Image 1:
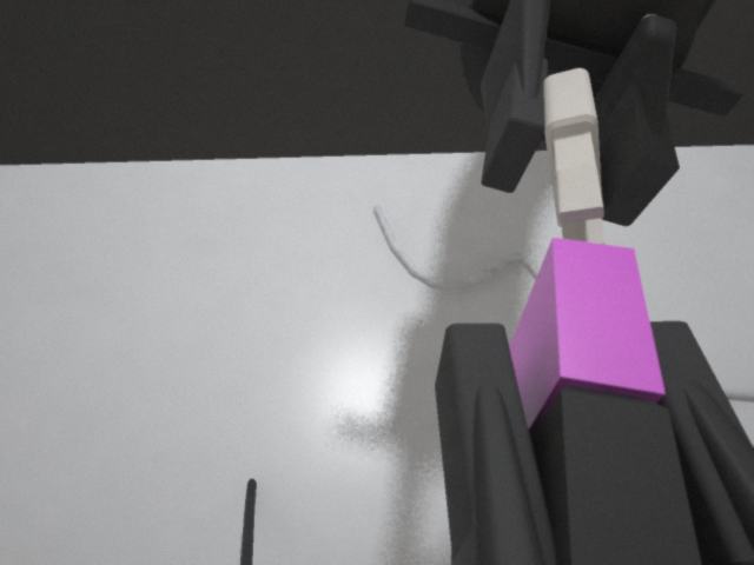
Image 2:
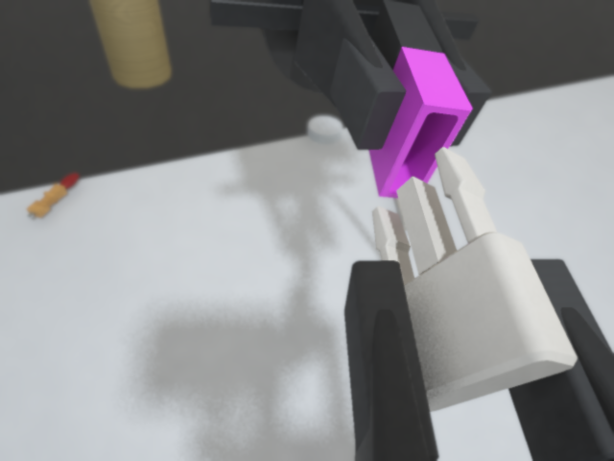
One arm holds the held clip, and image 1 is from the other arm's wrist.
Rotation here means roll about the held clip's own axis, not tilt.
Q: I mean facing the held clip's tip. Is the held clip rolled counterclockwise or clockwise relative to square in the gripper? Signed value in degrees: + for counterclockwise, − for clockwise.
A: +31.0
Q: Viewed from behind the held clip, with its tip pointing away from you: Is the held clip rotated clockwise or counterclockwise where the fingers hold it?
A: Clockwise
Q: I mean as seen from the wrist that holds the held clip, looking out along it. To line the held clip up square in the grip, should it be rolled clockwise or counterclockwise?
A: Counterclockwise
